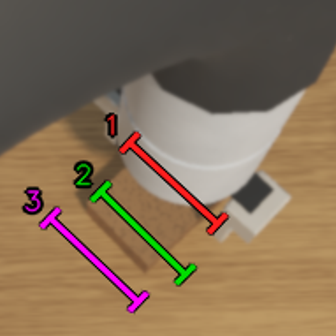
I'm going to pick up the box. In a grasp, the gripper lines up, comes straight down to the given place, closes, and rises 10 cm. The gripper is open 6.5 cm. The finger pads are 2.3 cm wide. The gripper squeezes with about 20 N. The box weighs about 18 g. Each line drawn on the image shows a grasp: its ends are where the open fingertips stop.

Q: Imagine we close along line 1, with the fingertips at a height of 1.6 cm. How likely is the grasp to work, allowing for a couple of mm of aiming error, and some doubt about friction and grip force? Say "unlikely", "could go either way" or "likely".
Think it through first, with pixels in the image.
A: Open fingertips: [129, 142] and [217, 223]
Way in: clear.
The fingers overlap it by 0.9 cm from their tips.
Width at the pads: 4.7 cm
Once gripped, the pads press on it head-on.
Weight: about 18 g
Center of mass: [157, 200], 1.2 cm horizontally from the middle of where it's gripped
The pads can hold that.
Answer: likely
